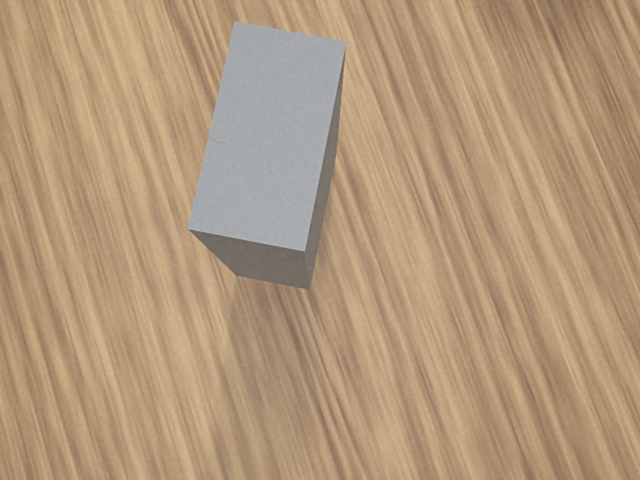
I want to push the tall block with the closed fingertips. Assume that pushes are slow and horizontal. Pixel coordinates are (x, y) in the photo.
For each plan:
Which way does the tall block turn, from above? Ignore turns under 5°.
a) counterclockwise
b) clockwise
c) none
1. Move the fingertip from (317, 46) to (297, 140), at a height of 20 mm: c
